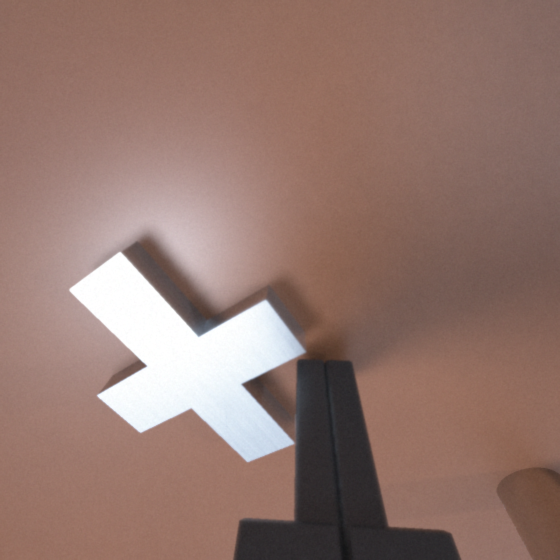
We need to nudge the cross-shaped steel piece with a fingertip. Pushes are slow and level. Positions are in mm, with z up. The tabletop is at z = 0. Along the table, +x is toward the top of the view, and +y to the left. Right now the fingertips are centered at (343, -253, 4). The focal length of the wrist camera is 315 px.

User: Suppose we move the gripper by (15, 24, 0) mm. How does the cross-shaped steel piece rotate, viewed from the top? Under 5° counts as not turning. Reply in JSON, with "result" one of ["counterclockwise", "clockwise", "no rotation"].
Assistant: {"result": "counterclockwise"}

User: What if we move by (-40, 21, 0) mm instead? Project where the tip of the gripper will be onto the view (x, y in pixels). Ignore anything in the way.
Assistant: (267, 444)

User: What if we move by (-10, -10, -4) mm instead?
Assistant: (346, 384)
